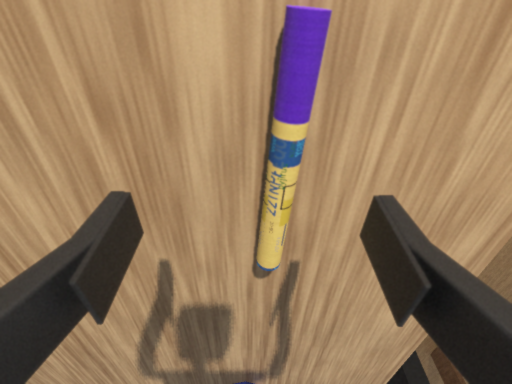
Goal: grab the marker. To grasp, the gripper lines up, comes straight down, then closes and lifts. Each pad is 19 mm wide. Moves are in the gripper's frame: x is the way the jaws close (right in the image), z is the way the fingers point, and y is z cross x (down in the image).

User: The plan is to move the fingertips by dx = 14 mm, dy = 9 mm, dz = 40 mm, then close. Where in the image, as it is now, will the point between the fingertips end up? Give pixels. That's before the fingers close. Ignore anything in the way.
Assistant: [281, 174]

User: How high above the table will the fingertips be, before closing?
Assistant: 12 mm

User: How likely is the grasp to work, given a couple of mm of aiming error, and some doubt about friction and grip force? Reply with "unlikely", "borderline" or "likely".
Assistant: borderline
